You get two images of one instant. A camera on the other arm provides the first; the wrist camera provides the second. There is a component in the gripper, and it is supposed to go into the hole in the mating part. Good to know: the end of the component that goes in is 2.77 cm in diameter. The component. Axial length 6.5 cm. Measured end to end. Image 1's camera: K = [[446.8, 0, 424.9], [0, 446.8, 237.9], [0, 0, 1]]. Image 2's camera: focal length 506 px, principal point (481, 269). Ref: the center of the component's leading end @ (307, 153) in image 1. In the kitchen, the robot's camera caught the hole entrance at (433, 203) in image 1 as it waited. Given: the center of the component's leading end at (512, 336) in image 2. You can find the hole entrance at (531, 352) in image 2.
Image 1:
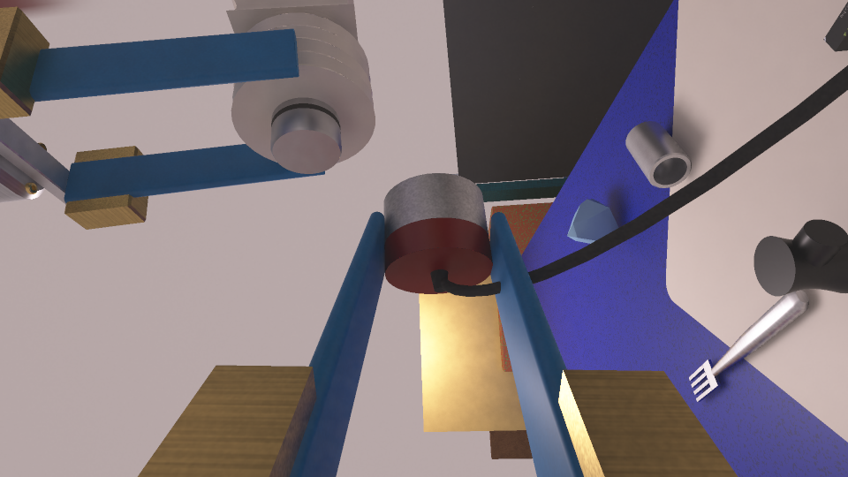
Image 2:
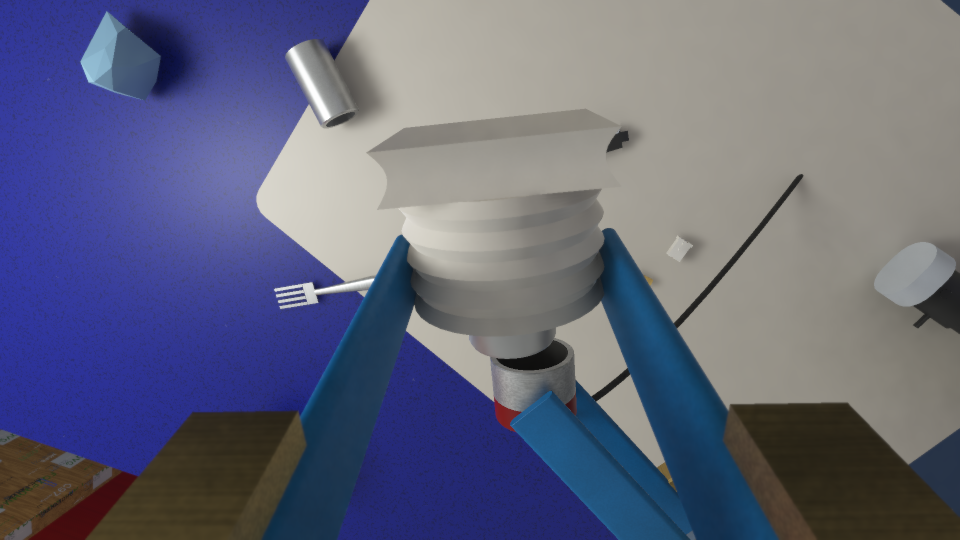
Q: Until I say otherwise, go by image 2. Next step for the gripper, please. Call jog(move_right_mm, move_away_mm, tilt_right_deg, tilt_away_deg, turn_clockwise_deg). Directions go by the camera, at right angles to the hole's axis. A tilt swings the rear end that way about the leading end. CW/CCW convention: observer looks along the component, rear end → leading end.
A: jog(6.4, 48.3, 0, 5, 0)
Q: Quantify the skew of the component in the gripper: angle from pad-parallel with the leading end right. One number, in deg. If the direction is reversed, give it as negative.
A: 3.5
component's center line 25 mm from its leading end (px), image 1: (306, 108)
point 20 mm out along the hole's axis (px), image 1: (429, 159)
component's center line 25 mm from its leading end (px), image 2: (505, 263)
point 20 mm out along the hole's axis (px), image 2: (528, 309)
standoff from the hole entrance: 30.2 mm
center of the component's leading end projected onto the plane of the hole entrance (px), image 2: (519, 418)
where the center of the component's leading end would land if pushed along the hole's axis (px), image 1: (301, 217)
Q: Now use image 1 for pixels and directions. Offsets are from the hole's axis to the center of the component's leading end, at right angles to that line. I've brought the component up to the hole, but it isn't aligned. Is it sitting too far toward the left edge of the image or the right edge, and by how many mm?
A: The left edge, 47.7 mm
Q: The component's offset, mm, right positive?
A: -47.7 mm
